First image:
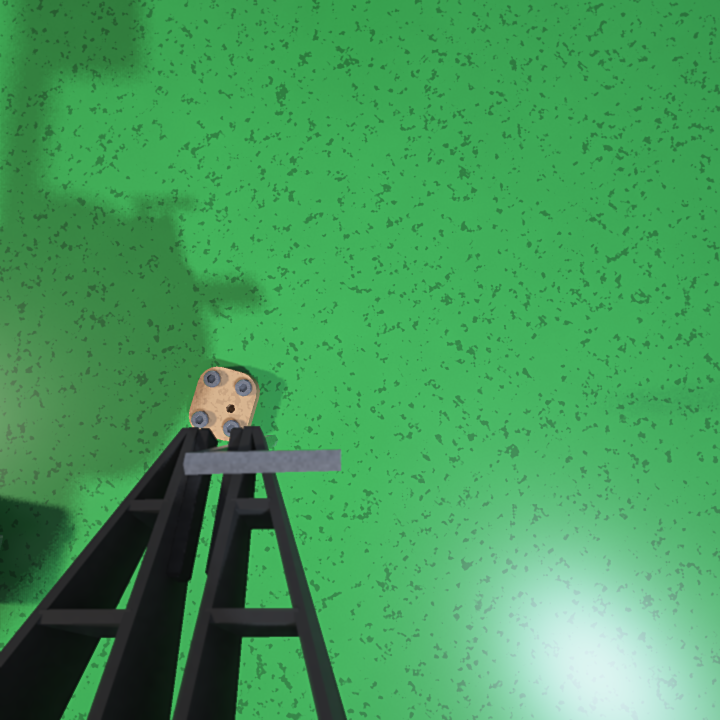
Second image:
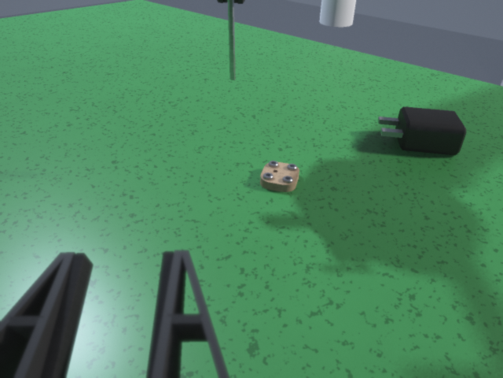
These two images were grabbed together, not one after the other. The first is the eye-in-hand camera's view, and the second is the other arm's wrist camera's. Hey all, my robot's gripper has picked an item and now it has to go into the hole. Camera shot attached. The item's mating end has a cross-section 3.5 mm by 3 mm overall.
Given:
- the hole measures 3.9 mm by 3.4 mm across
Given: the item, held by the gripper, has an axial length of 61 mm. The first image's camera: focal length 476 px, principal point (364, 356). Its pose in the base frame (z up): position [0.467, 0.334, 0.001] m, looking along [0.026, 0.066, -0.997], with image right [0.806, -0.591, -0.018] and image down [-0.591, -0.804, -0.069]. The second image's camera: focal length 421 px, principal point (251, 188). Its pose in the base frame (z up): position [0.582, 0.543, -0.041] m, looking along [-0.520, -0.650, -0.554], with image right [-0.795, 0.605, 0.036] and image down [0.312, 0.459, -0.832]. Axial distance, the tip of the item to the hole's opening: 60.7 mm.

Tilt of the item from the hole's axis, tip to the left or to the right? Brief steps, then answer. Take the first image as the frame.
Tip at (272, 440)
50 mm back along its center line: (217, 457)
If it were straight, that would be at (207, 473)
The difference has a component of 9.9 px to the right
At about 6.07 px/mm, that's 9.9 / 6.07 = 1.6 mm
Its rear end leans asin(1.6 / 50) = 2° that way, so its tip points to the left
Answer: left
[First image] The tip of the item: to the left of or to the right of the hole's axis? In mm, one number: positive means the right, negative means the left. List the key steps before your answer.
Tip at (272, 440), hole at (230, 408)
Gap along the axis ≈ 60.7 mm
Pushed straight in, it lands at (304, 424)
Its miss has a component of 74.4 px to the right
Scale that way ≈ 2.51 px/mm
Offset = 74.4 / 2.51 = 29.6 mm
Answer: 29.6
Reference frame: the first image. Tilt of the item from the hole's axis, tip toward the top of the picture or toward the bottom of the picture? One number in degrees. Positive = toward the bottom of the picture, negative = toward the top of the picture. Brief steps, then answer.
Tip at (272, 440)
50 mm back along its center line: (217, 457)
If it were straight, that would be at (207, 473)
The difference has a component of 15.5 px toward the top of the picture
At about 6.19 px/mm, that's 15.5 / 6.19 = 2.5 mm
Its rear end leans asin(2.5 / 50) = 3° that way, so its tip points toward the bottom of the picture
Answer: 3
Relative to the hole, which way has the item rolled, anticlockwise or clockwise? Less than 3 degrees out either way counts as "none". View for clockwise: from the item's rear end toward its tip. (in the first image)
anticlockwise
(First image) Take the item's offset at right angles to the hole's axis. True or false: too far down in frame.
True
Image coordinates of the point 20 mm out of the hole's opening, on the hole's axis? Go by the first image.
(213, 410)
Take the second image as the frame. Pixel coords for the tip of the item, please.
(232, 79)
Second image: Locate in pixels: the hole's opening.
(275, 171)
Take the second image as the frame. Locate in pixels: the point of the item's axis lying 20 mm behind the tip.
(231, 46)
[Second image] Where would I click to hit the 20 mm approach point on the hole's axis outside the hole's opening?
(277, 144)
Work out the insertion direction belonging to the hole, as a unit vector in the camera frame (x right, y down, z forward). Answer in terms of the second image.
[-0.04, 0.83, 0.55]
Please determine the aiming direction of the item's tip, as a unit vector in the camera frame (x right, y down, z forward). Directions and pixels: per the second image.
[0.00, 0.80, 0.60]
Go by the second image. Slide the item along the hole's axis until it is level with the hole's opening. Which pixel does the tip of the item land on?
(231, 165)
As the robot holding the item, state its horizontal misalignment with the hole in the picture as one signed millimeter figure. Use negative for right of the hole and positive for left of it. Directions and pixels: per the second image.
+29.9 mm
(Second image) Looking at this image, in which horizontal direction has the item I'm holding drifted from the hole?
To the left.
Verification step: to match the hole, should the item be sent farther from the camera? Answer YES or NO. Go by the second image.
NO
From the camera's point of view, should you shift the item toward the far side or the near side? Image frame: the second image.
The near side
